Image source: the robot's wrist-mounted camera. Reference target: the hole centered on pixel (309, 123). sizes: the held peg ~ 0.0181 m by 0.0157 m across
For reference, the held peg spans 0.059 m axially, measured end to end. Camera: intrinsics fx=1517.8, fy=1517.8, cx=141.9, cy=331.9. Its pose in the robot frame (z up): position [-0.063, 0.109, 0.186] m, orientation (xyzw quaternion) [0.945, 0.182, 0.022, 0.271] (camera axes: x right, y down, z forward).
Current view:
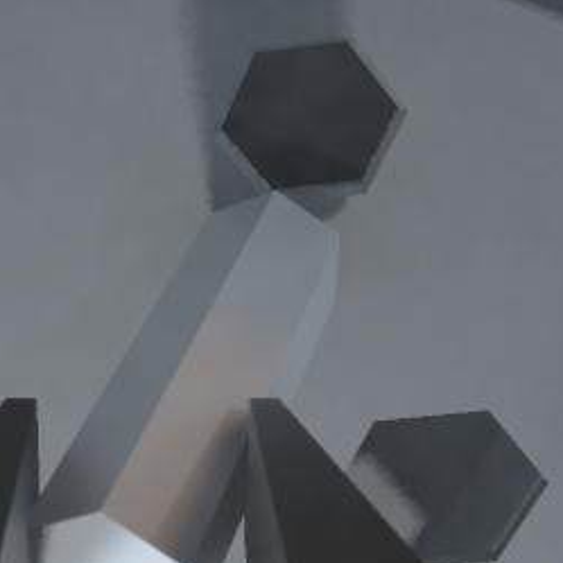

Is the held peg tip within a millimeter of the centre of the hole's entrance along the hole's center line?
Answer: No
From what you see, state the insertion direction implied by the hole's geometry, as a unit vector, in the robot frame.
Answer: [0.00, 0.00, -1.00]
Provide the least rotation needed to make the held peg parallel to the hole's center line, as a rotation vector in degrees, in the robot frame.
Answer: [-8, 13, 0]
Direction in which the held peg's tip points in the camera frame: [0.32, -0.53, 0.78]
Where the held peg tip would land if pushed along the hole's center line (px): (271, 234)
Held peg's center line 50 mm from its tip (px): (136, 523)
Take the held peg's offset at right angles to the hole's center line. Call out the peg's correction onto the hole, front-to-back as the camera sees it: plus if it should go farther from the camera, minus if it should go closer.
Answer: -14.2 mm
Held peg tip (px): (272, 257)
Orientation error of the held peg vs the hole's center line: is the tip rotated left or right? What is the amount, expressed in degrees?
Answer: Right, 15°
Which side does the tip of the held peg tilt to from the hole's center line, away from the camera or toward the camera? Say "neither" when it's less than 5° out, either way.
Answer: neither
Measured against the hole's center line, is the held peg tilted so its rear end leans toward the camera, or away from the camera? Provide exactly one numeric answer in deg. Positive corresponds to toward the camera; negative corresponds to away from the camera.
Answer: -1
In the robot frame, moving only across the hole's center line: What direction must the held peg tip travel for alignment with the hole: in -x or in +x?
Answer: -x
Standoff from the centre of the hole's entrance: 5.9 mm
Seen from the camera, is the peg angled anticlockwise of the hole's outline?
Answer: Yes
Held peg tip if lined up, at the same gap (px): (310, 143)
